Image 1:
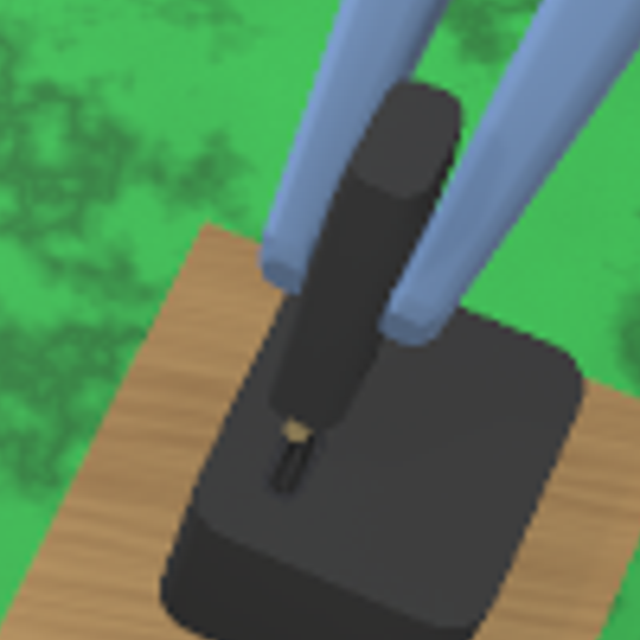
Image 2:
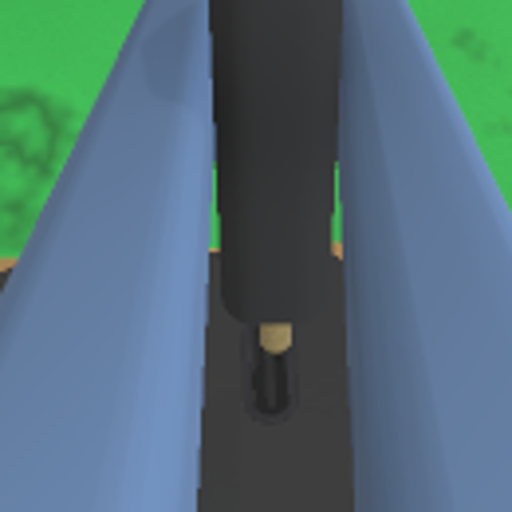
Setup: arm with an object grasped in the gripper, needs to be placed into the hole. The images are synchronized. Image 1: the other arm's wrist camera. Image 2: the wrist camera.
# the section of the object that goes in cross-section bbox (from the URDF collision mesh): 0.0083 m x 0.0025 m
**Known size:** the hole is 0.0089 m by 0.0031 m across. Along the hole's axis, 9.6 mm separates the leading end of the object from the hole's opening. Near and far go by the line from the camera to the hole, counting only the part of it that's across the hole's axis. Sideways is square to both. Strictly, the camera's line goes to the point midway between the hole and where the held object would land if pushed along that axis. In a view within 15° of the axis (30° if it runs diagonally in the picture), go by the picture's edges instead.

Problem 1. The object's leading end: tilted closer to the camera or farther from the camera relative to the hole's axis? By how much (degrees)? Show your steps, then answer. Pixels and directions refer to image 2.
Leading end at (275, 310)
30 mm back along its center line: (275, 58)
If it were straight, that would be at (267, 81)
The difference has a component of 24.1 px farther from the camera
At about 11.72 px/mm, that's 24.1 / 11.72 = 2.1 mm
Its tail end leans asin(2.1 / 30) = 4° that way, so its leading end points closer to the camera
Final answer: 4° closer

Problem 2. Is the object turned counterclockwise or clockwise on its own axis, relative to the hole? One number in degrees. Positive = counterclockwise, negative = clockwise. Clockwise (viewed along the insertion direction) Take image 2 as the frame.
-3
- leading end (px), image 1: (308, 409)
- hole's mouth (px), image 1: (294, 460)
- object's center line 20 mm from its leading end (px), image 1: (346, 305)
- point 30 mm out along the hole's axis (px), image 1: (364, 295)
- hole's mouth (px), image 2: (269, 368)
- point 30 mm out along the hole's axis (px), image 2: (260, 165)
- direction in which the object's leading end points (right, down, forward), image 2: [0.00, 0.65, 0.76]
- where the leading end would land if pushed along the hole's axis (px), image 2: (277, 367)
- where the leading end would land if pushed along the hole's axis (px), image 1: (288, 458)

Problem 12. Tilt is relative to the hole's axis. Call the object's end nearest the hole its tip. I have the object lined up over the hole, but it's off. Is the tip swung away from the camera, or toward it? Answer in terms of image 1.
Away from the camera.

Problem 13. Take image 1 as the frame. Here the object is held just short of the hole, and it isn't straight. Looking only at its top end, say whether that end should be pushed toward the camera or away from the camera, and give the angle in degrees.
Away from the camera, 4°
